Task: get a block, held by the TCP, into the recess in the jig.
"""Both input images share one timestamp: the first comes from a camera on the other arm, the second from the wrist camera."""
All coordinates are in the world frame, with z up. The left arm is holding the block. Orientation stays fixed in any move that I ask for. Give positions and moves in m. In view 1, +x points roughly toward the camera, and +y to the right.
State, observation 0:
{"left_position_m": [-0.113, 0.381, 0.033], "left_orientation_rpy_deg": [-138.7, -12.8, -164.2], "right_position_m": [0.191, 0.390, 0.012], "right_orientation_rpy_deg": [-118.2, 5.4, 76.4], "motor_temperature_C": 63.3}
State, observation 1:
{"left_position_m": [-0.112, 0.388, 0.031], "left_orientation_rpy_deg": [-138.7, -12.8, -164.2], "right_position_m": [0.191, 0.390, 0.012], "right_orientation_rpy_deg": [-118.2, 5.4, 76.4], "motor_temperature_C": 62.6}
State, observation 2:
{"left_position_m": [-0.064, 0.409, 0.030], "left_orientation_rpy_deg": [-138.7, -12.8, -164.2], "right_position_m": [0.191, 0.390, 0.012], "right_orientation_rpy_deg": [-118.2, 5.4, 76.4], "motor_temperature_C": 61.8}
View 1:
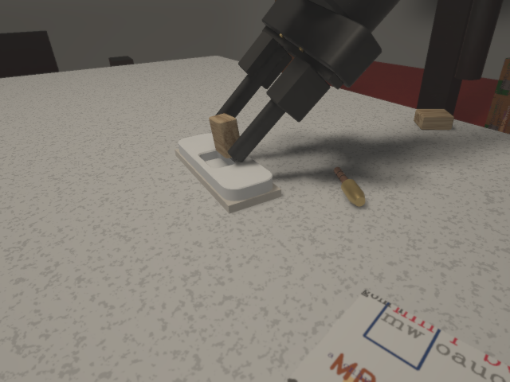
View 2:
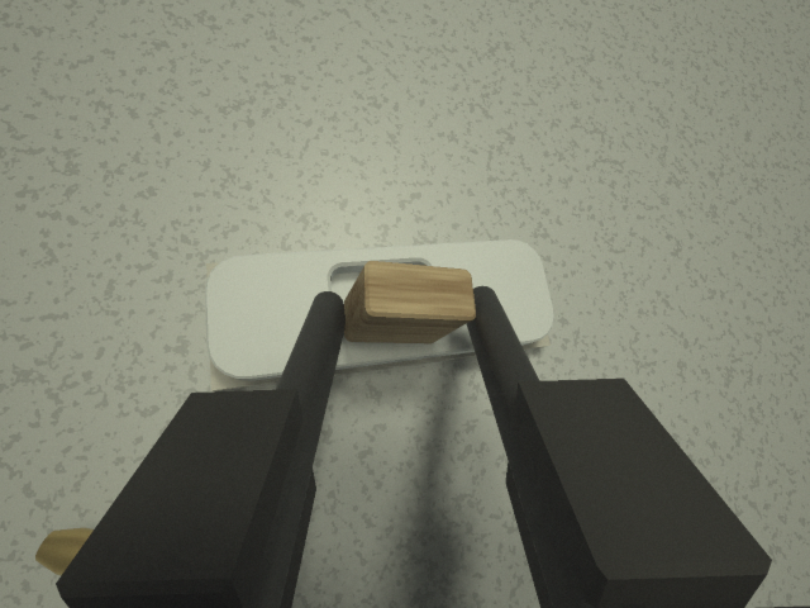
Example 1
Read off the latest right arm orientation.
[-118.2, 5.4, 76.4]
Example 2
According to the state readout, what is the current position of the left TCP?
[-0.064, 0.409, 0.030]
